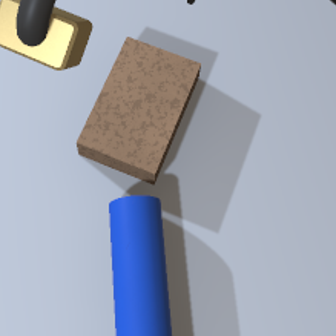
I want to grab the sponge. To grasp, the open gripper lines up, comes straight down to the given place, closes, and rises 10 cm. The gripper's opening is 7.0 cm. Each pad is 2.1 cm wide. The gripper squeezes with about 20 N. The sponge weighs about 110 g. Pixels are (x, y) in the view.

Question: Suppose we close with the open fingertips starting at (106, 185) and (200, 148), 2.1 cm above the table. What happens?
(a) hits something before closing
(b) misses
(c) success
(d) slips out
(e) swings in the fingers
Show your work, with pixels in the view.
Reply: Way in: clear.
The fingers overlap it by 0.4 cm from their tips.
They meet a corner or a slope.
That's too steep for friction to hold.
Answer: d
